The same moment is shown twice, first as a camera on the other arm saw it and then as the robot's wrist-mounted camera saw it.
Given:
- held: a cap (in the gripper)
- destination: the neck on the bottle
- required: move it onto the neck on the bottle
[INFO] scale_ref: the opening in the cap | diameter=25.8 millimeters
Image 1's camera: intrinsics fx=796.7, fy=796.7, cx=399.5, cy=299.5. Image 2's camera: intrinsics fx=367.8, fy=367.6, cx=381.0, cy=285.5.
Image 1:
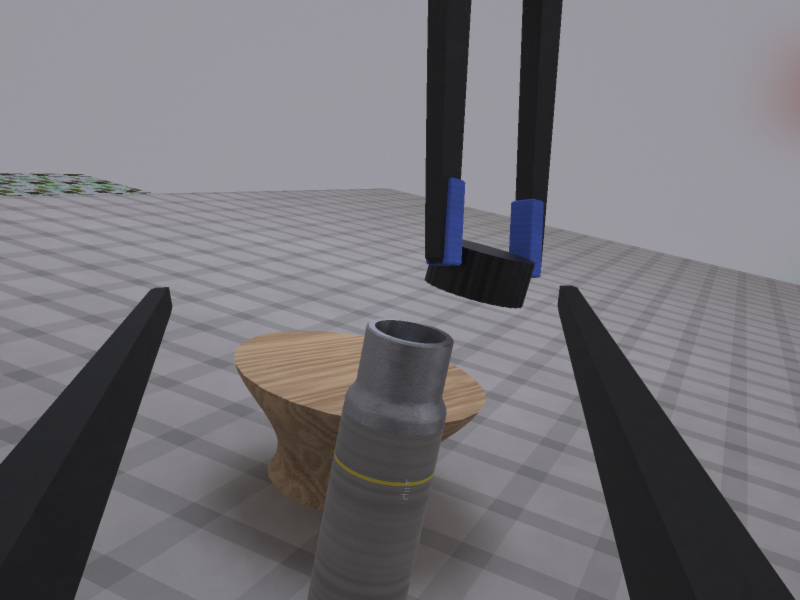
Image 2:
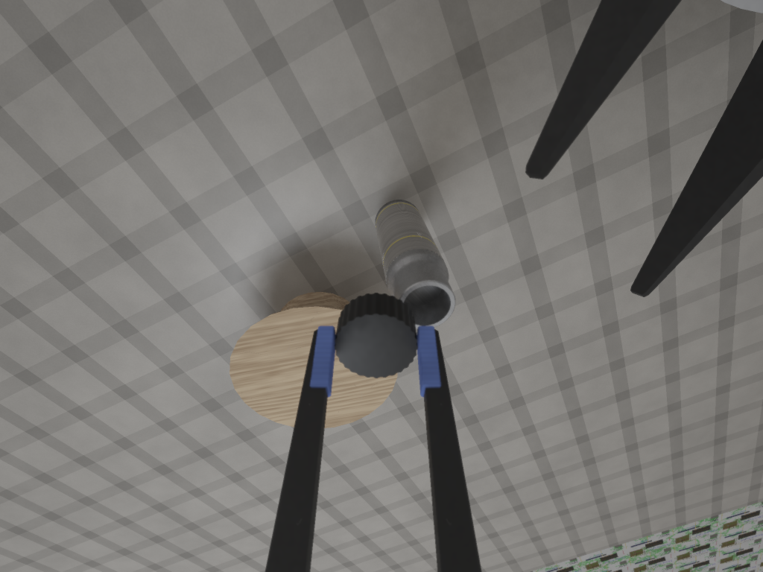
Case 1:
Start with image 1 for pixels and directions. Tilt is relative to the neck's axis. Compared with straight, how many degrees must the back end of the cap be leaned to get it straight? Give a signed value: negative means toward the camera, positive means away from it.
-3°
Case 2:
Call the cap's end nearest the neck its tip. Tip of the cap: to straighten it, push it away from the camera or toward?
Away
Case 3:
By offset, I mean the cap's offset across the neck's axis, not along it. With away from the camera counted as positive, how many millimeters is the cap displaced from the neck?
16 mm
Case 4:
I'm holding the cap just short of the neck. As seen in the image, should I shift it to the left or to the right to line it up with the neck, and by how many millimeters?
To the left, 15 mm
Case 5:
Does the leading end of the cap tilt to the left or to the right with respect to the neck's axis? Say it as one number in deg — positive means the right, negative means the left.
-4
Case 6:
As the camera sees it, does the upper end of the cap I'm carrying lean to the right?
Yes
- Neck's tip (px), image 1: (410, 331)
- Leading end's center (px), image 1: (473, 292)
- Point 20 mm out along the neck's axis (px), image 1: (424, 261)
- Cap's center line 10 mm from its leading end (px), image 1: (482, 259)
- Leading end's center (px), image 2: (376, 325)
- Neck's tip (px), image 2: (426, 306)
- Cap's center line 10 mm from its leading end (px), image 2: (376, 342)
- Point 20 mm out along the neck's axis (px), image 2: (437, 337)
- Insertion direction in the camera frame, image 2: [-0.09, -0.52, 0.85]
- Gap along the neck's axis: 11 mm
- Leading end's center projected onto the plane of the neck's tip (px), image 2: (374, 308)
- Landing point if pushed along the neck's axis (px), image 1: (465, 328)
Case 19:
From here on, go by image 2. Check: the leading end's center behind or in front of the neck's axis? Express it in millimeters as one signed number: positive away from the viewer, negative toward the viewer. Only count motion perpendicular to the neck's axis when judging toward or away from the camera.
-5
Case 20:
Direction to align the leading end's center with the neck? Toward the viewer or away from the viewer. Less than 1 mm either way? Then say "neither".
Away
